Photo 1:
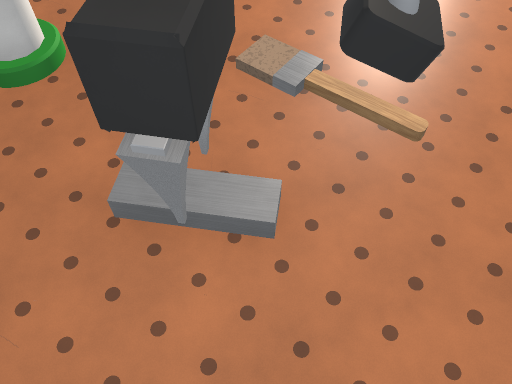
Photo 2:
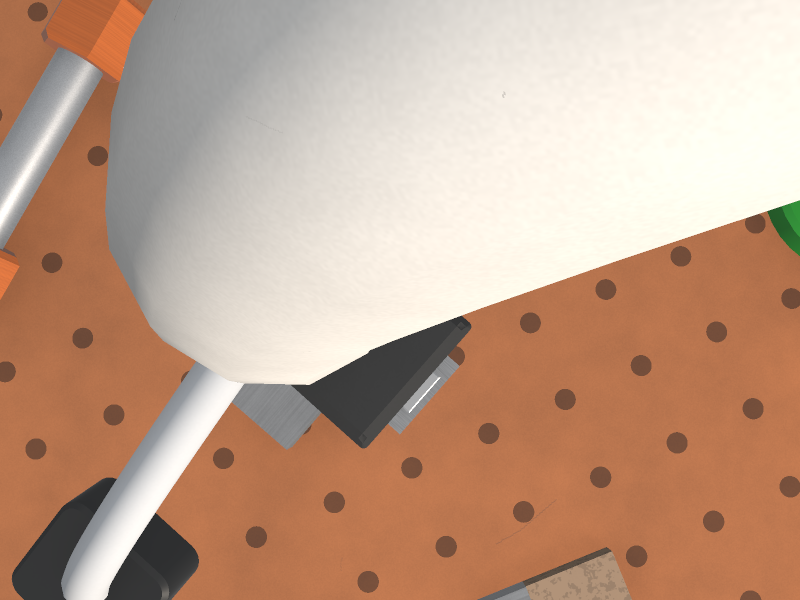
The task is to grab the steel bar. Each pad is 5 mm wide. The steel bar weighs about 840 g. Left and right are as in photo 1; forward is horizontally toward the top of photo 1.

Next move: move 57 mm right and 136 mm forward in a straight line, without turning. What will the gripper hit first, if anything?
Nothing
